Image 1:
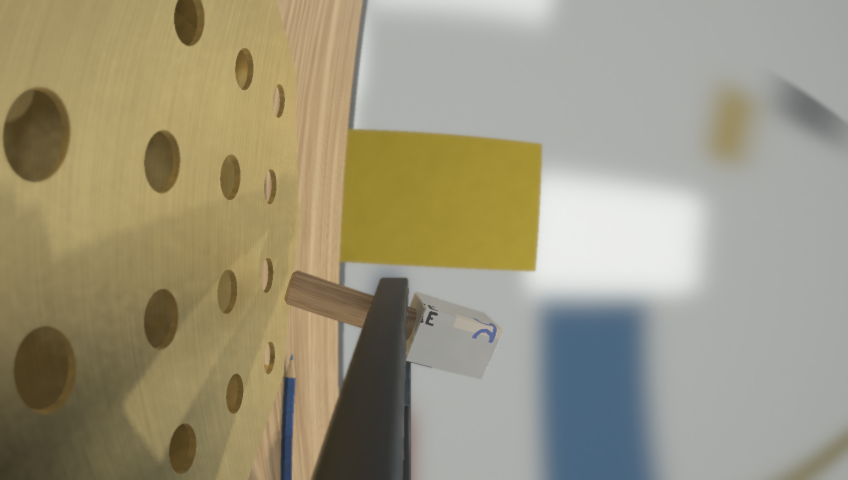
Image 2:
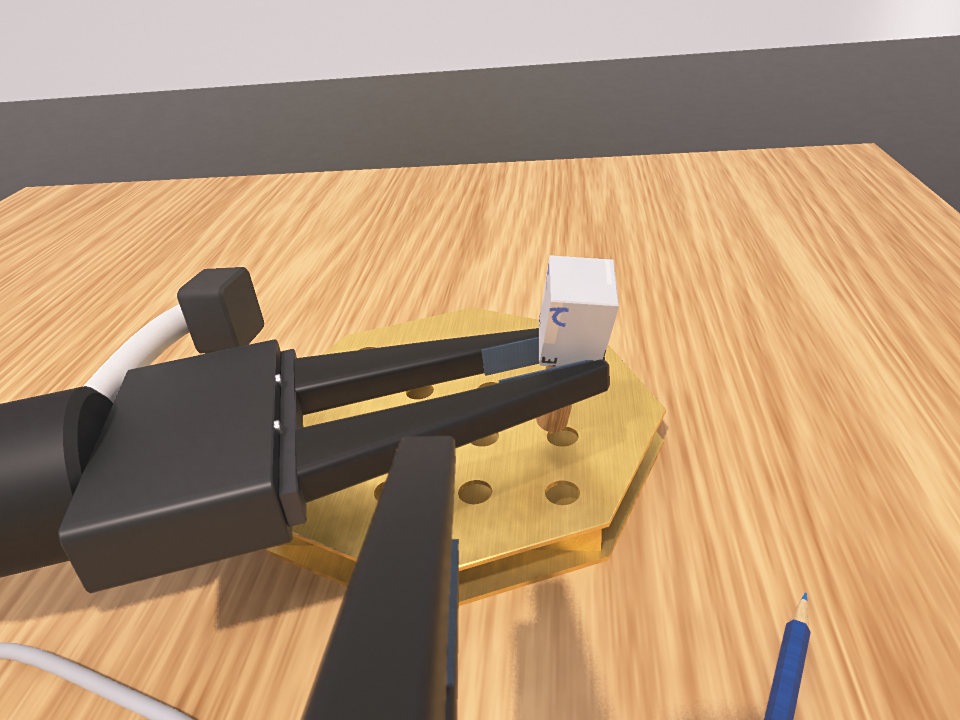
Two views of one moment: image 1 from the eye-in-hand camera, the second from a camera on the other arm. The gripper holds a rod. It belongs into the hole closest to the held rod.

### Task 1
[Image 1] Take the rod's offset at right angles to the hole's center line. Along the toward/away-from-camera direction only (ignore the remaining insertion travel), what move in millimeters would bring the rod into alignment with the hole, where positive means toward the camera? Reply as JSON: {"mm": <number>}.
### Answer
{"mm": -4}

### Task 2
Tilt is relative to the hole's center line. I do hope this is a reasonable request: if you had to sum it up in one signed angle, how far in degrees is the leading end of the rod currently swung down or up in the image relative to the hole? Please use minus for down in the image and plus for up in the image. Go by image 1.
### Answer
+14°

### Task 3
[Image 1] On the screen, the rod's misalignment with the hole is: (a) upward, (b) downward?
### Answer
(b) downward

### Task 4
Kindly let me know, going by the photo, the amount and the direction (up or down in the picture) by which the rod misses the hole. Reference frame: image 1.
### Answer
Down, 4 mm

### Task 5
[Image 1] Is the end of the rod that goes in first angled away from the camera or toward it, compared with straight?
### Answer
toward

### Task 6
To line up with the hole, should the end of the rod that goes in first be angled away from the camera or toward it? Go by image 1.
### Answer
away
